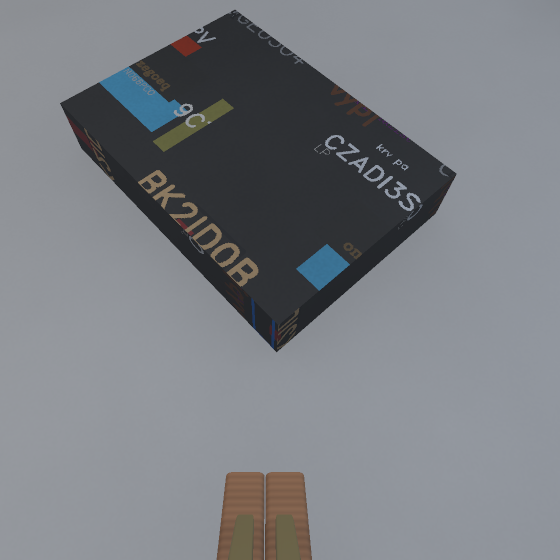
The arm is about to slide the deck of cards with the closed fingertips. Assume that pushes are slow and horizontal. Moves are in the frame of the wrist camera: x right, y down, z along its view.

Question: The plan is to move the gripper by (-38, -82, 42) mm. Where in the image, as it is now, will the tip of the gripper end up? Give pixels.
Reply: (132, 135)

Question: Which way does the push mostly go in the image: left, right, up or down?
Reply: up

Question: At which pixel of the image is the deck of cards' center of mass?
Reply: (253, 160)

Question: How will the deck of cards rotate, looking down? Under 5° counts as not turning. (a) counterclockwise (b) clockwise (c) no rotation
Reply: b
